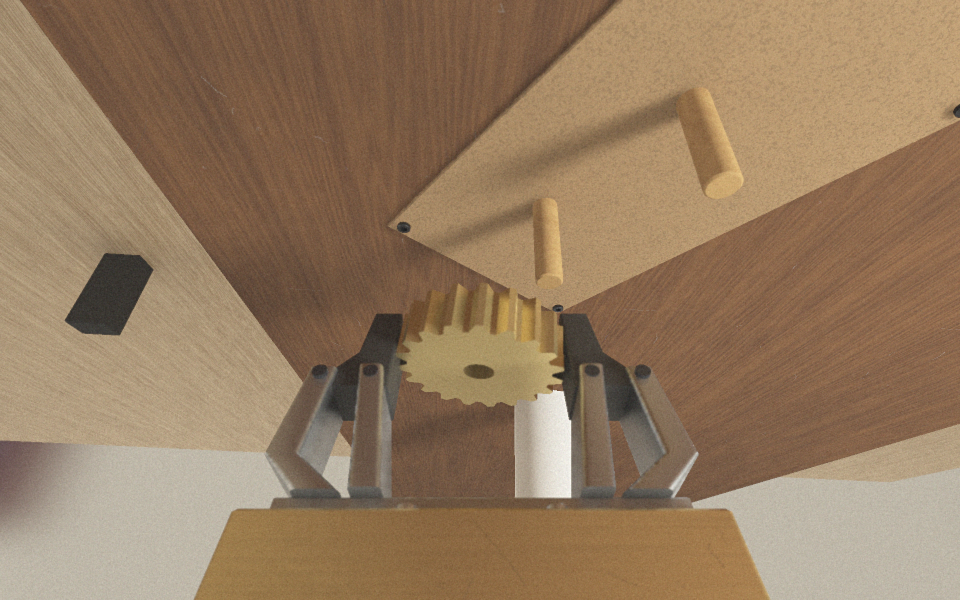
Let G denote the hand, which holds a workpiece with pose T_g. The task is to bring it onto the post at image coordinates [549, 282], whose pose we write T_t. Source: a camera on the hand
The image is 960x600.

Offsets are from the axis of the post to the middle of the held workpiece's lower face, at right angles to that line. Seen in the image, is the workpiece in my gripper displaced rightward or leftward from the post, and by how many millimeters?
Leftward, 24 mm

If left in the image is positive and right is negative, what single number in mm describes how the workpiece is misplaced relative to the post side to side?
+24 mm

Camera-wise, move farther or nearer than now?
Nearer

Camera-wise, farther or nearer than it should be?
Farther

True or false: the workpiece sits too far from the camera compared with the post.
True

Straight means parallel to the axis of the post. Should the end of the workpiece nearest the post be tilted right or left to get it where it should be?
left

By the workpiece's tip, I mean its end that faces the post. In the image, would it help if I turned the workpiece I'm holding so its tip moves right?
No

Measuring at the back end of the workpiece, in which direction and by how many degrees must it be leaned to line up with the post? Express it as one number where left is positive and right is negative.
-3°

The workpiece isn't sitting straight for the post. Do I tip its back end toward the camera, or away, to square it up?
Away
